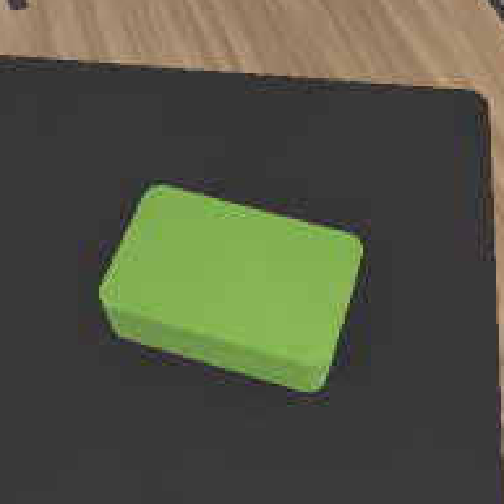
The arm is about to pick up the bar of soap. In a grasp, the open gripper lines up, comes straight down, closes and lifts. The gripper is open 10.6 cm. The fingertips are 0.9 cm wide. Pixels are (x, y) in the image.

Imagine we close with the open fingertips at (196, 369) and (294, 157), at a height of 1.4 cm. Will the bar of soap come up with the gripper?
Yes.
